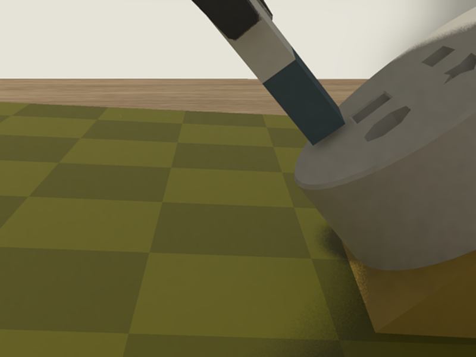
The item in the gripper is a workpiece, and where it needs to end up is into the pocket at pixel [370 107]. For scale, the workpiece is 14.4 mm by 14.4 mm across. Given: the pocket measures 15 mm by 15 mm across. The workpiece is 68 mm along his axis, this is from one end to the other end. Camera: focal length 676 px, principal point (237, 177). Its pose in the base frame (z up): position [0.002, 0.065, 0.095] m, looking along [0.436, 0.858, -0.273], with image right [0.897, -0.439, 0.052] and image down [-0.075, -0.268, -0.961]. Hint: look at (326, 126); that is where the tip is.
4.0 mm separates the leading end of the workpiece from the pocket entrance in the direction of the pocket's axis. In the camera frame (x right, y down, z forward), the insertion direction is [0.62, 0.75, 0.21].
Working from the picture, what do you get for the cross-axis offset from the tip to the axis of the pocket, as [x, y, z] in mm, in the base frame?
[10.8, -6.9, 11.4]

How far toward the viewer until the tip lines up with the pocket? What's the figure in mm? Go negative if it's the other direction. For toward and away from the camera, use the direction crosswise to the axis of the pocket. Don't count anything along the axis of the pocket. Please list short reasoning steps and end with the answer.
Tip at (326, 126), pocket at (370, 107)
Gap along the axis ≈ 4.0 mm
Pushed straight in, it lands at (332, 134)
Its miss has a component of 0.8 px away from the viewer
Scale that way ≈ 0.65 px/mm
Offset = 0.8 / 0.65 = 1.2 mm
Final answer: +1.2

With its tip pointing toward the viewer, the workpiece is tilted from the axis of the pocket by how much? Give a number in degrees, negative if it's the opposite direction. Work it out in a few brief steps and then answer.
If it were straight, the workpiece would be seen about 77° from end-on
It's seen about 63° from end-on
Its rear end leans 77 - 63 = 14° toward the viewer, so its tip points away from the viewer
Final answer: -14

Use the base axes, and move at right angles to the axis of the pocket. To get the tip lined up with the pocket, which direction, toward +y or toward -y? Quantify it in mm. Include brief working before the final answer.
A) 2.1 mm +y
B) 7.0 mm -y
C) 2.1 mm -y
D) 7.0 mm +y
Move to the right ≈ 17.1 mm, along [0.67, -0.34, 0.66]
Move away from the viewer ≈ -1.3 mm, along [0.45, 0.89, 0.00]
y: 17.1 × -0.34 + -1.3 × 0.89 = -7.0 mm
Final answer: B

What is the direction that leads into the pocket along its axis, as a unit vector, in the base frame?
[0.59, -0.30, -0.75]

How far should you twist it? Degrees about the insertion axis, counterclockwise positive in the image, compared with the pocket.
+7

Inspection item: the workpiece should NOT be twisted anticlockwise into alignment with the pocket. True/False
False

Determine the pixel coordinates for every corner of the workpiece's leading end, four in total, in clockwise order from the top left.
(307, 128), (338, 107), (345, 124), (313, 145)

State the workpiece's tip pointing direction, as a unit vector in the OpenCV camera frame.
[0.61, 0.66, 0.43]

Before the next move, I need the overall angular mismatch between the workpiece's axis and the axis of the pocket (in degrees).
14
